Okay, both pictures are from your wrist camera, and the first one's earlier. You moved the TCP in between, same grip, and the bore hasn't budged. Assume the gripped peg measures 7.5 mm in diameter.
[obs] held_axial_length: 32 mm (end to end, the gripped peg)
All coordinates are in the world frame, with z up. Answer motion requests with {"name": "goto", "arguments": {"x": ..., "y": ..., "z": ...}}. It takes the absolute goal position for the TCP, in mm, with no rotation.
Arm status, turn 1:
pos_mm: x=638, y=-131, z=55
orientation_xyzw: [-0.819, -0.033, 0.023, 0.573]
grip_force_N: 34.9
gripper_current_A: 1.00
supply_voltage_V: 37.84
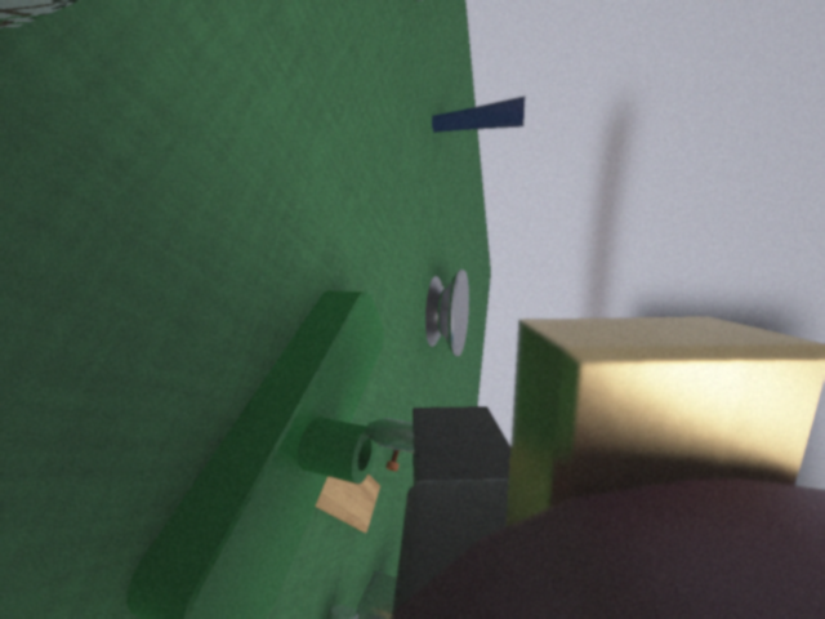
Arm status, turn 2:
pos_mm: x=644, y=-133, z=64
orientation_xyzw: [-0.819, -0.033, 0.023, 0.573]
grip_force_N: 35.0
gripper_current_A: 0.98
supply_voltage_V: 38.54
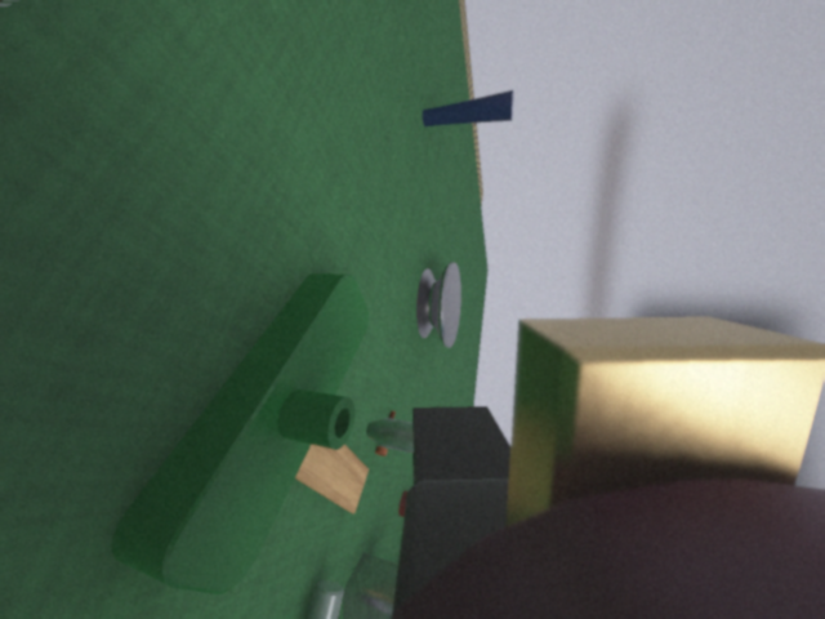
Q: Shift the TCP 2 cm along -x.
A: {"name": "goto", "arguments": {"x": 624, "y": -133, "z": 64}}
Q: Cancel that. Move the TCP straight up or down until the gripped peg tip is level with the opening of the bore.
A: {"name": "goto", "arguments": {"x": 644, "y": -133, "z": 55}}
